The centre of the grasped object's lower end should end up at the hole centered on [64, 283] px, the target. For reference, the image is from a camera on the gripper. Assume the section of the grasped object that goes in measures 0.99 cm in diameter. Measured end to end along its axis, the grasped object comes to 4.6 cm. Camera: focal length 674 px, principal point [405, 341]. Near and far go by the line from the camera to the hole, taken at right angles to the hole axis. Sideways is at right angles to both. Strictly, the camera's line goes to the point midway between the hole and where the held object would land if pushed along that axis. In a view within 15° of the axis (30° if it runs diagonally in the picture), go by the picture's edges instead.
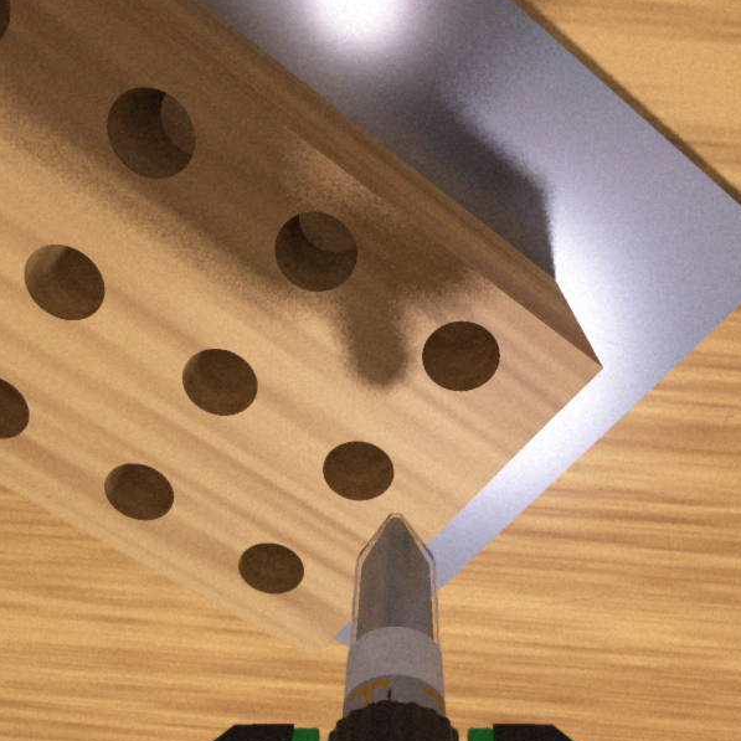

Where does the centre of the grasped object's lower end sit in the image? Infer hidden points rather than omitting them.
[396, 519]
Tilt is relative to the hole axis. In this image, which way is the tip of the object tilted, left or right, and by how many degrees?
Left, 2 degrees
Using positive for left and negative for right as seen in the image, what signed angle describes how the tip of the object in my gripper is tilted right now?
2°
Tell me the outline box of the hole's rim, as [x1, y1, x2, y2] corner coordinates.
[23, 244, 104, 320]
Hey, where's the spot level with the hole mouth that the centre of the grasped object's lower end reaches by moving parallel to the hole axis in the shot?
[401, 437]
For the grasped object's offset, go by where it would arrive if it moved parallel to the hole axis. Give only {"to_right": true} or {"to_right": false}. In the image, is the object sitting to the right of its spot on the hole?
{"to_right": true}
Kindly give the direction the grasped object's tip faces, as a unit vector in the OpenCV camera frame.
[-0.01, -0.42, 0.91]
